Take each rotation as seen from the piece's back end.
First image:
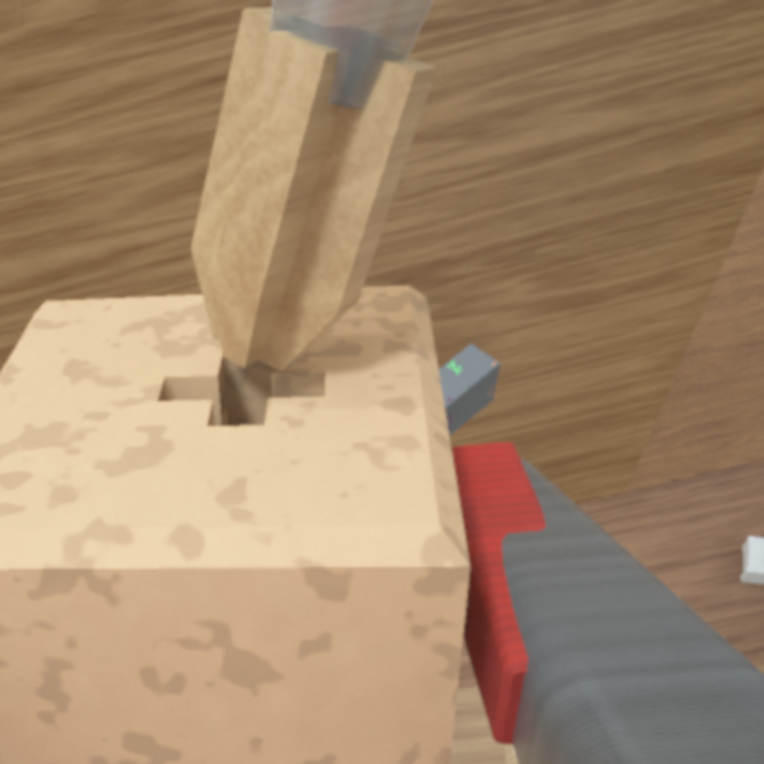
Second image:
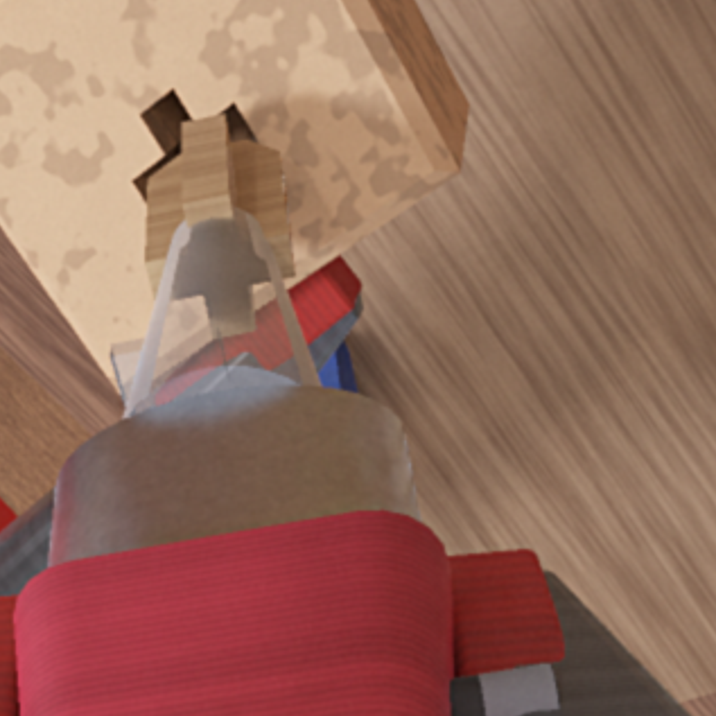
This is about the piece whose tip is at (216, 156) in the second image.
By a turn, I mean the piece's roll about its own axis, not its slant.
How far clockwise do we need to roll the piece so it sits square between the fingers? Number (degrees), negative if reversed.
6
